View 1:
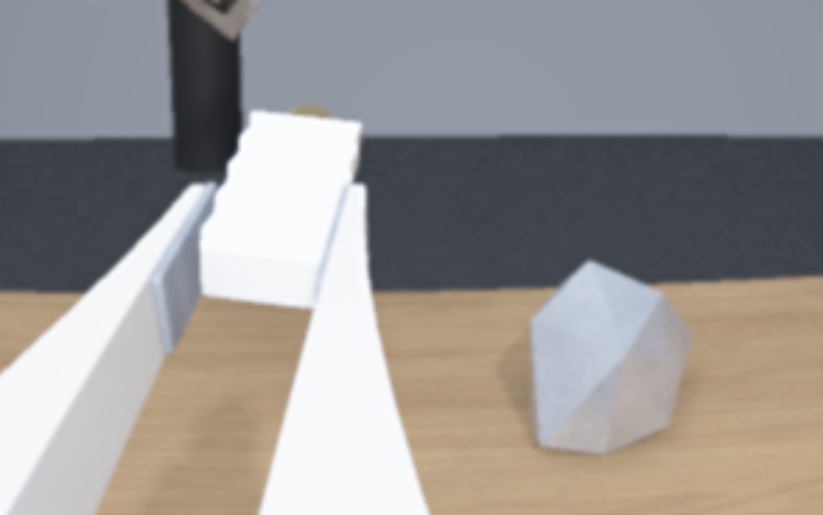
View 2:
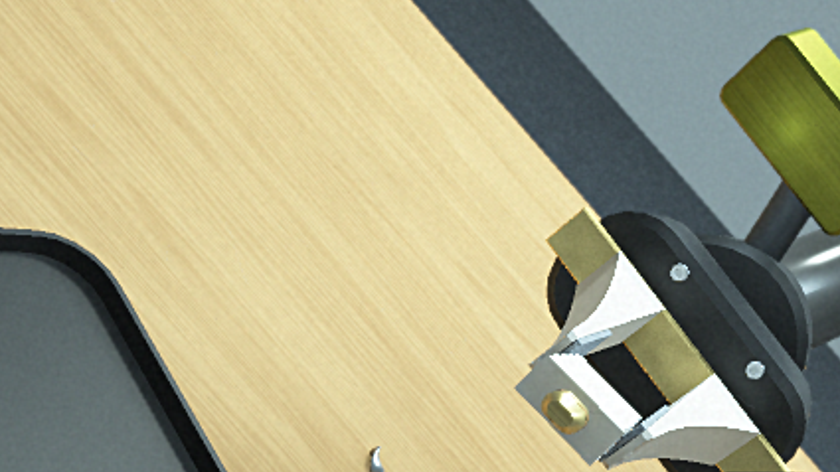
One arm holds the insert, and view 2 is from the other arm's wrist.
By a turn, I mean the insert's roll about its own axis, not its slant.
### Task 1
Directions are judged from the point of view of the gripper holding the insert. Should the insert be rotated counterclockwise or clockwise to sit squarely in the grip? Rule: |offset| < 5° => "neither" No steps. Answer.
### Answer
Counterclockwise
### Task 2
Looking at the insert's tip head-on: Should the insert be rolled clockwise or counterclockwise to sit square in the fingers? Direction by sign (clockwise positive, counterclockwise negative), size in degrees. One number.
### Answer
+7
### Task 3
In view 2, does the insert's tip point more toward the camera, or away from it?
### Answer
Toward
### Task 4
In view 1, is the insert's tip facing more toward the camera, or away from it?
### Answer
Away
